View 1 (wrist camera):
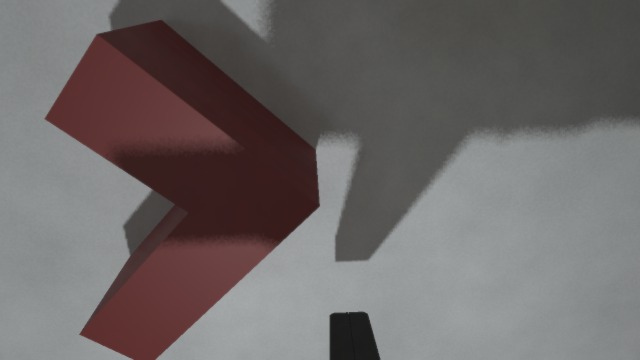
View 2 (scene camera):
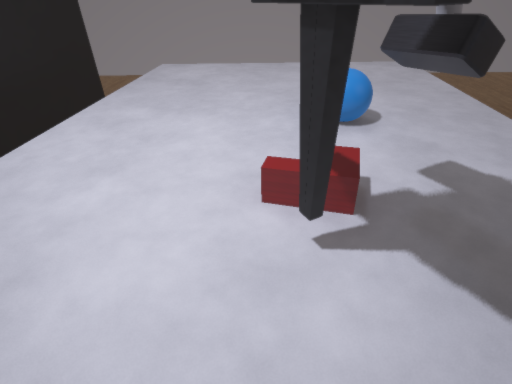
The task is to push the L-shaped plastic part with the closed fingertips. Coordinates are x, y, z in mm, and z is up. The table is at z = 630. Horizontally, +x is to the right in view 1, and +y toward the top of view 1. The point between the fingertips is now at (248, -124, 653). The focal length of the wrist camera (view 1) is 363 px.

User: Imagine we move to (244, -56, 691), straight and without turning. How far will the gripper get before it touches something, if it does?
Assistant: All the way
